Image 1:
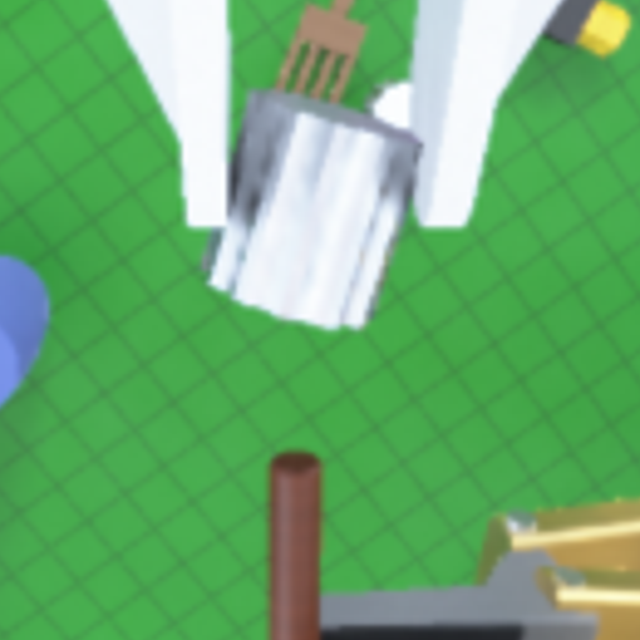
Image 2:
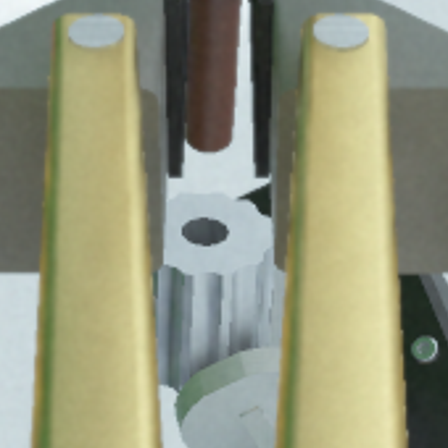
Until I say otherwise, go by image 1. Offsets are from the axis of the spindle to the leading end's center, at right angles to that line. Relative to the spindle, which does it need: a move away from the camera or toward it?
away
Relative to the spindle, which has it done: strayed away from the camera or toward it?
toward
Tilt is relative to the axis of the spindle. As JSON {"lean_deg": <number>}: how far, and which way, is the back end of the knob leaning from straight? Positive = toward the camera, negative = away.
{"lean_deg": -5}
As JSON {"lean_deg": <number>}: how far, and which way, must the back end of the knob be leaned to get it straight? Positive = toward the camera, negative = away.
{"lean_deg": 5}
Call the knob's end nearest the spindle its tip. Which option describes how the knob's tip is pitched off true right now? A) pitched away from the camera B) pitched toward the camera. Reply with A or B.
B
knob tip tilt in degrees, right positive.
-16
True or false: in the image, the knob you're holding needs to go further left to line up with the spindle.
False
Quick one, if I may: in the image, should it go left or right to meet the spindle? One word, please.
right
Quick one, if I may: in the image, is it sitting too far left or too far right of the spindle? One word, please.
left
